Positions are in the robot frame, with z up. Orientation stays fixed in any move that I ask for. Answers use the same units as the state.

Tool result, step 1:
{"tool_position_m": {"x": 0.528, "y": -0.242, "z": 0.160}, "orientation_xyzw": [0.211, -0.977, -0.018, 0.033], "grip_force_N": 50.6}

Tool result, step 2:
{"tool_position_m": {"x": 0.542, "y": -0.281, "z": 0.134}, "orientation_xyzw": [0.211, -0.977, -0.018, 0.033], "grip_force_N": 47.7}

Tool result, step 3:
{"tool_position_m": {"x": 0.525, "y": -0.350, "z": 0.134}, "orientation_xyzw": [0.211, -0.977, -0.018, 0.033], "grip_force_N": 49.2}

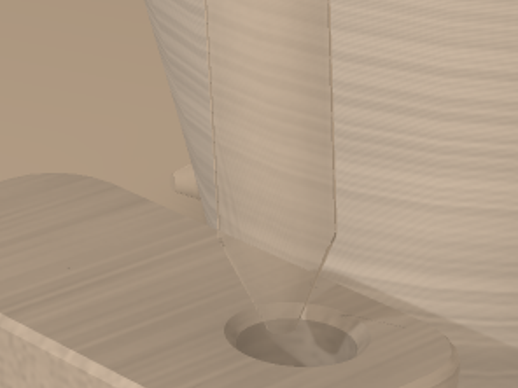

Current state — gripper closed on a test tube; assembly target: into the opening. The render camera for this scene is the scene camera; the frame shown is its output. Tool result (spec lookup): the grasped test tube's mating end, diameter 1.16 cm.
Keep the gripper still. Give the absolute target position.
{"x": 0.525, "y": -0.350, "z": 0.134}
